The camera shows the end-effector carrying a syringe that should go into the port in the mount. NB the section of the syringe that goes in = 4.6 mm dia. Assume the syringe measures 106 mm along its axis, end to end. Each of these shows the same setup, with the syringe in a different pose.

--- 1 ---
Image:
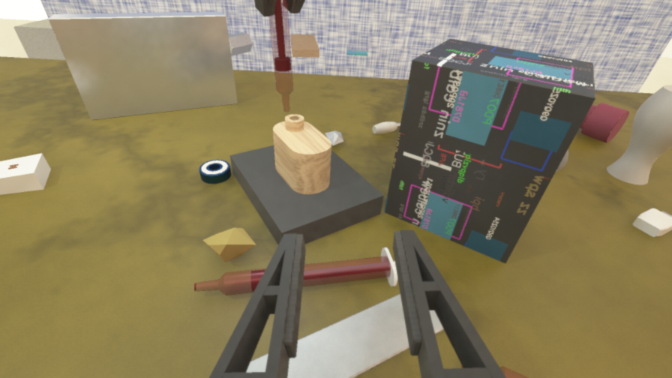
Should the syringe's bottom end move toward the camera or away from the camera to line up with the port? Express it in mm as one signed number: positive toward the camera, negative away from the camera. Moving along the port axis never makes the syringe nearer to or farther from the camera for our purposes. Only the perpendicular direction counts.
8.4
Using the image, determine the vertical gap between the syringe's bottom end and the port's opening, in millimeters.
0.9 mm

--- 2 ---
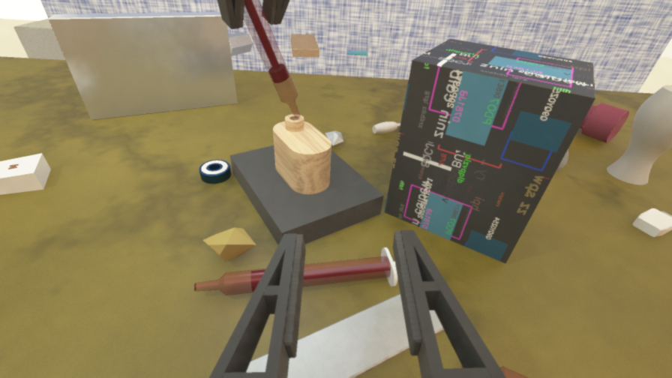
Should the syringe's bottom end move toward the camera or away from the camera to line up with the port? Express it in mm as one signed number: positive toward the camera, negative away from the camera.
-2.8
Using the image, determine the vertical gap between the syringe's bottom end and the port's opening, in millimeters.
2.2 mm

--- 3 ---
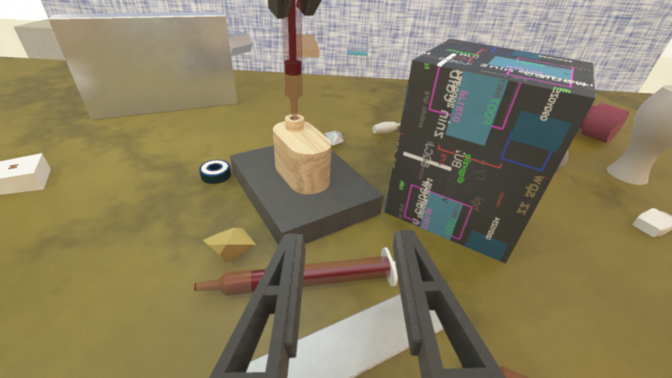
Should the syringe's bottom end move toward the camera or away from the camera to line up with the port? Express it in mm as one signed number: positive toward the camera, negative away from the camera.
0.0
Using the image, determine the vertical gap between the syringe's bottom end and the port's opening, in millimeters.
1.8 mm

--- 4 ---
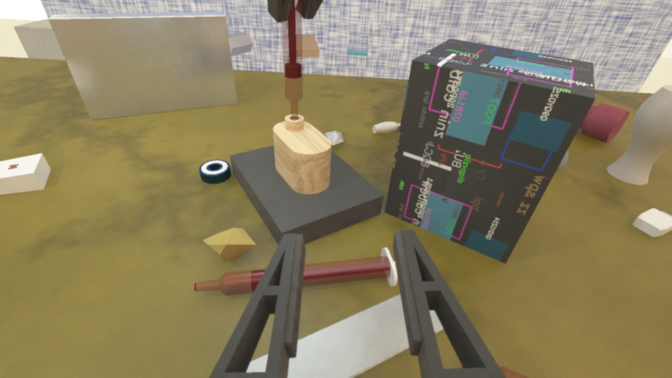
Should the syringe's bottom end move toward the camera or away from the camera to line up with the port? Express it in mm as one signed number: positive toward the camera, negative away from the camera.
-0.3
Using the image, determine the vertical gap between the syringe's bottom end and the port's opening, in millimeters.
0.3 mm

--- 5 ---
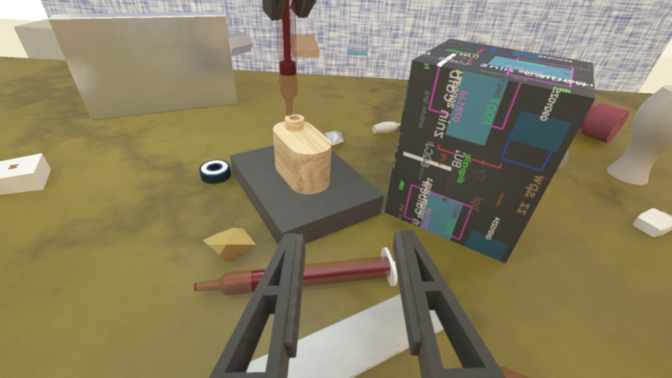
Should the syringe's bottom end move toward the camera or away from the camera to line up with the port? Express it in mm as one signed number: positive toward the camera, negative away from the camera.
4.3
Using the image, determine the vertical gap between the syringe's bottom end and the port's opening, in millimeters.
0.1 mm

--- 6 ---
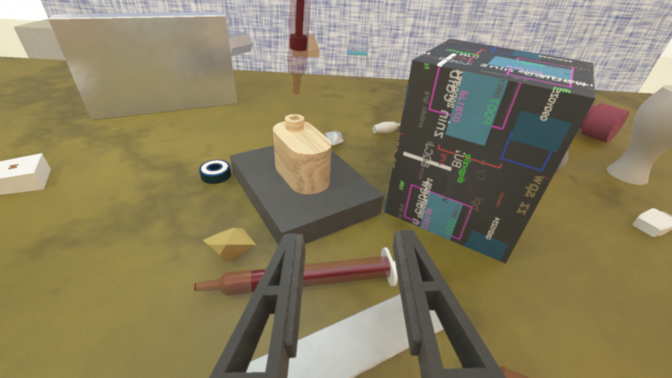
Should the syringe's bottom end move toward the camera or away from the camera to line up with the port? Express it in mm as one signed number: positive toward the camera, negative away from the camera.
1.3
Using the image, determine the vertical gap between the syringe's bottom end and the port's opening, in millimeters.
14.8 mm

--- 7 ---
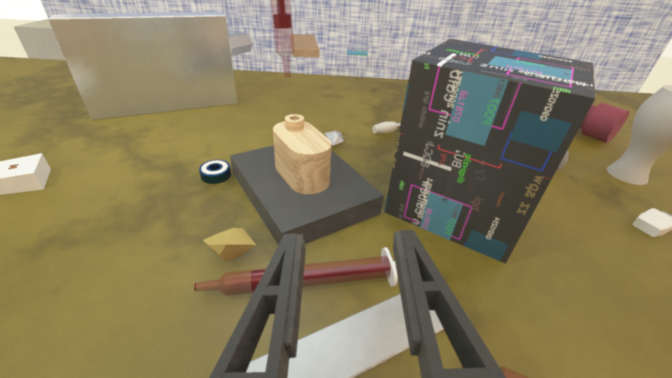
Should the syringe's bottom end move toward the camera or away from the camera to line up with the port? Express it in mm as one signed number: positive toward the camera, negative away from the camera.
1.2
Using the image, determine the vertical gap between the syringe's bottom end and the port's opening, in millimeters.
23.7 mm

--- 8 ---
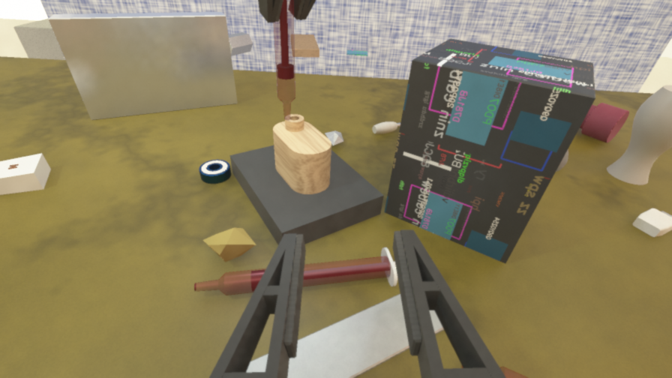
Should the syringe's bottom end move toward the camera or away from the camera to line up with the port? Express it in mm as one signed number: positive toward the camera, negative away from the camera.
-1.3
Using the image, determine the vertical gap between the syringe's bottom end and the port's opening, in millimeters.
0.1 mm
